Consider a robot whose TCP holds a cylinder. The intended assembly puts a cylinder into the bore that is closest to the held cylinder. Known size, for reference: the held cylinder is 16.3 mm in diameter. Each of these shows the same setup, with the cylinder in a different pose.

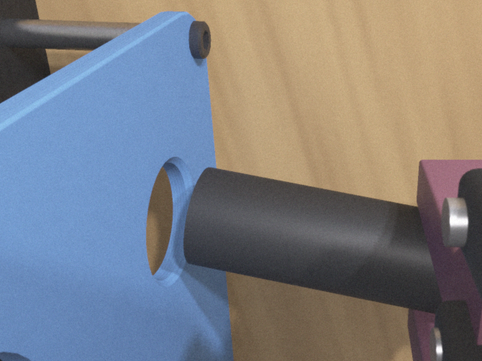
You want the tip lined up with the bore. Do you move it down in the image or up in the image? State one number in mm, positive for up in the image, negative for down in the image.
-1.4
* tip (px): [200, 215]
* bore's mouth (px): [172, 221]

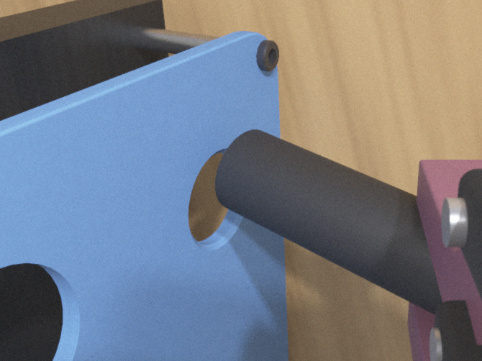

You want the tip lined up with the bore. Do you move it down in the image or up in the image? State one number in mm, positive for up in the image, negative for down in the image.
-6.9
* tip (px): [245, 169]
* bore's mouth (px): [221, 199]

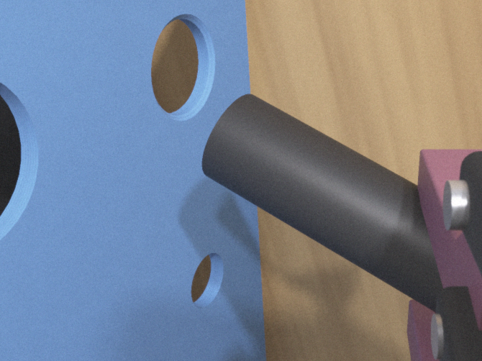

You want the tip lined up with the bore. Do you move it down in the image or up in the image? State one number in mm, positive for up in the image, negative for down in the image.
10.9
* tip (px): [230, 136]
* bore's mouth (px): [185, 68]
